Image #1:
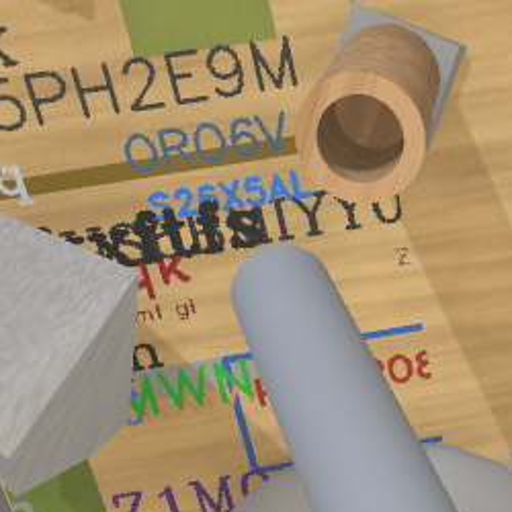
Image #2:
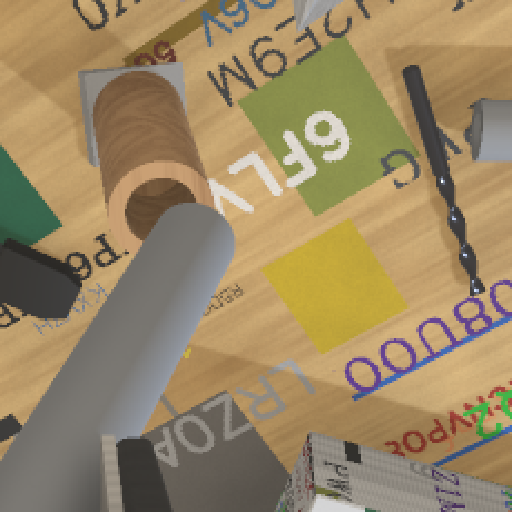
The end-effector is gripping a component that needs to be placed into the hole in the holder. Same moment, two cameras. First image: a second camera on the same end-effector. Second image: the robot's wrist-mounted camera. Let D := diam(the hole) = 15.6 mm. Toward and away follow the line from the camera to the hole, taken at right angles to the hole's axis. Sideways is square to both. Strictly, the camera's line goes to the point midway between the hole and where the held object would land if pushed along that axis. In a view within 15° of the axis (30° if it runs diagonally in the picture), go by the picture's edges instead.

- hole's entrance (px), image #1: [360, 139]
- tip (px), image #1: [281, 291]
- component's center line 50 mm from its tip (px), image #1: [366, 475]
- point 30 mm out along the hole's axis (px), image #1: [341, 180]
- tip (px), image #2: [194, 240]
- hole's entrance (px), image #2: [161, 211]
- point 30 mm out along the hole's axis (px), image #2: [175, 272]
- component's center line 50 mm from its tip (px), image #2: [110, 384]
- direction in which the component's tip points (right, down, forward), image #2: [0.32, -0.51, 0.80]
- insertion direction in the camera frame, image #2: [-0.04, -0.50, 0.86]
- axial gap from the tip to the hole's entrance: 47.3 mm
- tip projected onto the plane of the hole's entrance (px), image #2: [168, 147]
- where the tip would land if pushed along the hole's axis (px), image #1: [321, 206]

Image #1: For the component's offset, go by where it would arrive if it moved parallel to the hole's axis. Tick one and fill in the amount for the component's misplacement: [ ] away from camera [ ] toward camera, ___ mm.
Away from camera, 14.4 mm

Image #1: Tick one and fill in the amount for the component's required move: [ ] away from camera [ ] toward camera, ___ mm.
Toward camera, 14.4 mm

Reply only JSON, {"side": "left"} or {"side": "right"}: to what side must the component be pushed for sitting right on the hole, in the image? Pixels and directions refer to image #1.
{"side": "right"}

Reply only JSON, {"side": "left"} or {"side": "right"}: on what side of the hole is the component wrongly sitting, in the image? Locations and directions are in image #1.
{"side": "left"}

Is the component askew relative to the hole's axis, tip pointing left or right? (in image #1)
left

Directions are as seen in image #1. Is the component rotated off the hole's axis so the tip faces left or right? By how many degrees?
left, 21 degrees
